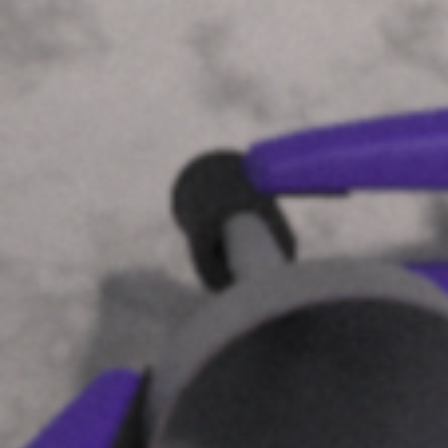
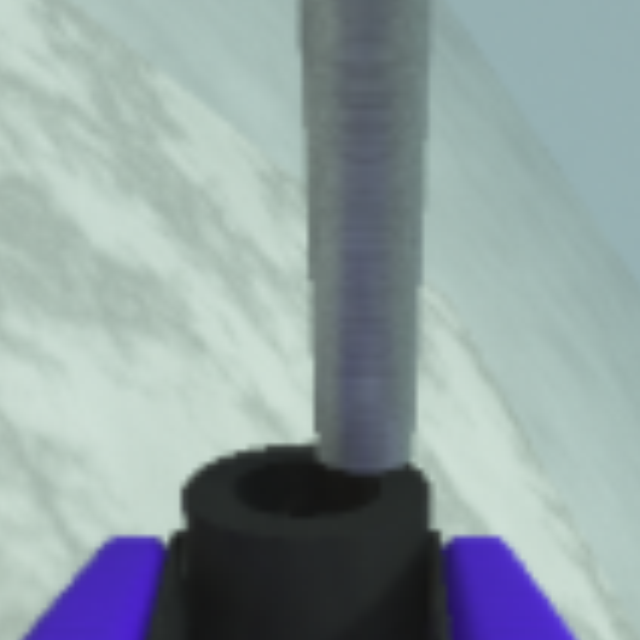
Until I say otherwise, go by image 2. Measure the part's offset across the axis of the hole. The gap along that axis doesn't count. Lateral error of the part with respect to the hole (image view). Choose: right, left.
Right
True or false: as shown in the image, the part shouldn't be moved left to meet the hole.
False
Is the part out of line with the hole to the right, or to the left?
right
